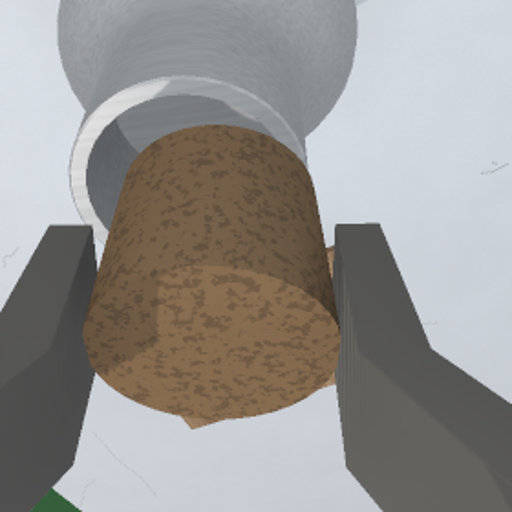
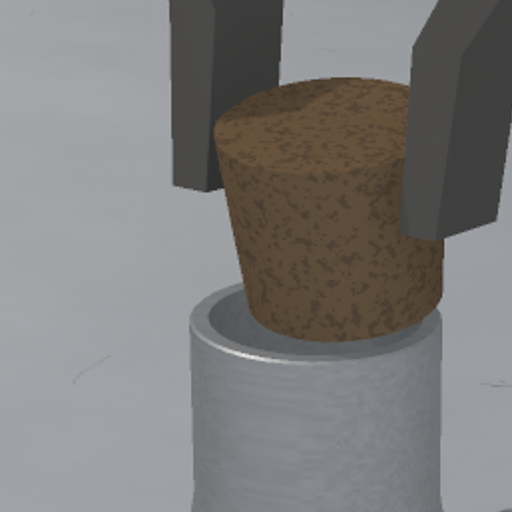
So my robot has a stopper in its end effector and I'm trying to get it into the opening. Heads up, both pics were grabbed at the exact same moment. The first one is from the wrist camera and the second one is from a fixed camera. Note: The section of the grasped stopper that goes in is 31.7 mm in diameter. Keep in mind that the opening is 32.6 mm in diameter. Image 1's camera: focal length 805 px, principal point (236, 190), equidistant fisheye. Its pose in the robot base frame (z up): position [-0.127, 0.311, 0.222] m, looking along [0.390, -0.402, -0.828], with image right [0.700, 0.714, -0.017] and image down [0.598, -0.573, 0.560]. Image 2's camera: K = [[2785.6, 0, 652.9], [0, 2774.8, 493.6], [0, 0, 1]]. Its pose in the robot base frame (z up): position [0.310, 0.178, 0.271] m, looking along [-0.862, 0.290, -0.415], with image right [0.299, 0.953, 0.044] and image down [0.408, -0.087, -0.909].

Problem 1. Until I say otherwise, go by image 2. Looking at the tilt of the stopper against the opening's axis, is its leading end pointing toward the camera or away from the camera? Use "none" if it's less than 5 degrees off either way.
Away
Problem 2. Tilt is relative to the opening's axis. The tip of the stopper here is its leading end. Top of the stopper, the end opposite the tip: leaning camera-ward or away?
Camera-ward
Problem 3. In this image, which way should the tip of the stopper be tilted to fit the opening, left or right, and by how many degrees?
Left, 5 degrees
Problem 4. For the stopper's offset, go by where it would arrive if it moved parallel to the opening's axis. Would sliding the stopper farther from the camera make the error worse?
No
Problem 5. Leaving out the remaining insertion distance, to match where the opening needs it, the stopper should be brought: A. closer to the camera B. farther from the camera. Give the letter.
B
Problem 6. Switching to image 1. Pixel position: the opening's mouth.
(187, 186)
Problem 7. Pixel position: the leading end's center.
(218, 200)
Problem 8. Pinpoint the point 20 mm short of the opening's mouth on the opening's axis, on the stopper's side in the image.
(178, 267)
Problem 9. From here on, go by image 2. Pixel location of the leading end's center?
(345, 294)
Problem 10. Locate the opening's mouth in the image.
(316, 315)
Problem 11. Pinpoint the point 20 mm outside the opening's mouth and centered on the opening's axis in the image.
(315, 191)
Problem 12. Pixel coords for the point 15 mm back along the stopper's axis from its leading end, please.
(337, 206)
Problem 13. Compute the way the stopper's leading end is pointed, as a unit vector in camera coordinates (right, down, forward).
[0.03, 0.85, 0.53]
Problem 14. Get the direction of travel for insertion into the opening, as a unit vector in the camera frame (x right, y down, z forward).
[-0.04, 0.91, 0.41]
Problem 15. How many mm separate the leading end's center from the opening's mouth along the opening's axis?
4.4 mm
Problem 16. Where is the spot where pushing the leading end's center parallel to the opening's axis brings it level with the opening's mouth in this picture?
(345, 321)
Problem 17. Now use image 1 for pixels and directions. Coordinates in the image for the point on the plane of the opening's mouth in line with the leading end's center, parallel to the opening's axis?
(219, 184)
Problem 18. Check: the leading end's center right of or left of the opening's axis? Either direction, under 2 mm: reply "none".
Right
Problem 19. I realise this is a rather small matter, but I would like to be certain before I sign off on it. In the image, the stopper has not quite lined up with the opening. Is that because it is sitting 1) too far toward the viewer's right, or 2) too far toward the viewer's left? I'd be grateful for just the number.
1
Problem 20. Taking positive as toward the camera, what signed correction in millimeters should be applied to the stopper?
-0.9 mm
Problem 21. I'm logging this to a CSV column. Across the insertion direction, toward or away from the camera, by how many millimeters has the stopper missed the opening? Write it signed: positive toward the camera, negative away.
0.9
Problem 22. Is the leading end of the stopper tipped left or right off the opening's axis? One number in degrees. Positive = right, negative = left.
-1
